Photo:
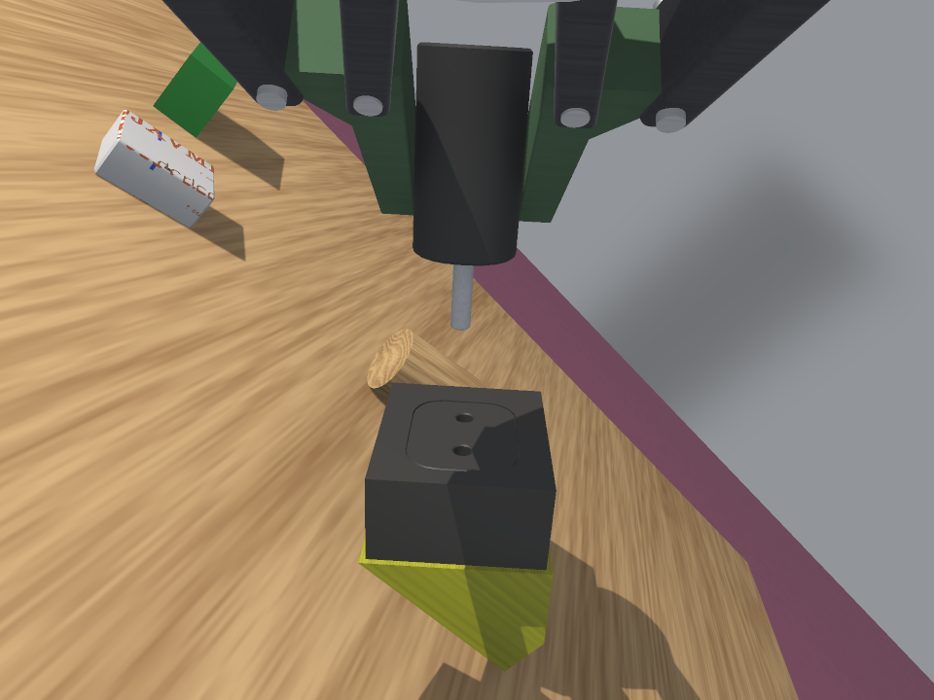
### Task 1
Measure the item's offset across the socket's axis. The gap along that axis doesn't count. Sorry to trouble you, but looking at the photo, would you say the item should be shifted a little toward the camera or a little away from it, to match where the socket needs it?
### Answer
away

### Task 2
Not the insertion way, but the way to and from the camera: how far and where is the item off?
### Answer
27.0 mm too close to the camera

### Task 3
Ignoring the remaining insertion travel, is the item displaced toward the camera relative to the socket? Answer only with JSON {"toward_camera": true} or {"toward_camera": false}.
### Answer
{"toward_camera": true}

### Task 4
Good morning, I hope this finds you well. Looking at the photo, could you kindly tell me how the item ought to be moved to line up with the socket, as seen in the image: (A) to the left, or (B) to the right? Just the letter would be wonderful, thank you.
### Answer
B

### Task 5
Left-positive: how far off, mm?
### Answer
2.4 mm
